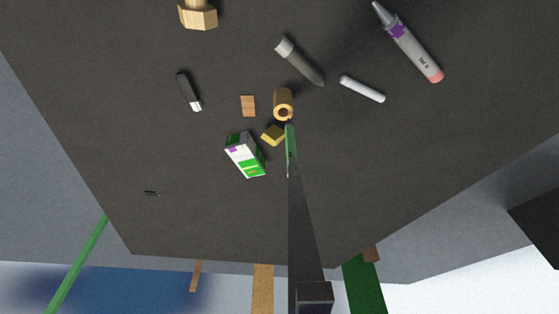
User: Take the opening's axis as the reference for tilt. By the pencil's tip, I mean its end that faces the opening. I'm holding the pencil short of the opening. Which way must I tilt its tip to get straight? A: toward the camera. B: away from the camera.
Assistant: A

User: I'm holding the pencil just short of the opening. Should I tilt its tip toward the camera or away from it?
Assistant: Toward the camera.

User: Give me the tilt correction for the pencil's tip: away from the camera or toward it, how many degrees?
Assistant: Toward the camera, 10.7°

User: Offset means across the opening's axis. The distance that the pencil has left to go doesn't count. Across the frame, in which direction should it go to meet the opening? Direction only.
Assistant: left

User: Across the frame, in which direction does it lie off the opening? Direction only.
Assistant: right

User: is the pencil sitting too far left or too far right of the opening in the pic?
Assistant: too far right

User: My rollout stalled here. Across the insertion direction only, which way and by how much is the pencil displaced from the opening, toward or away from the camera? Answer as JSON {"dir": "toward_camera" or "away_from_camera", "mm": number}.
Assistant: {"dir": "away_from_camera", "mm": 5.8}

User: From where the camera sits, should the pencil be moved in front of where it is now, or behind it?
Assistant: in front

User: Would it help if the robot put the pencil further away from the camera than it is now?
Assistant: No
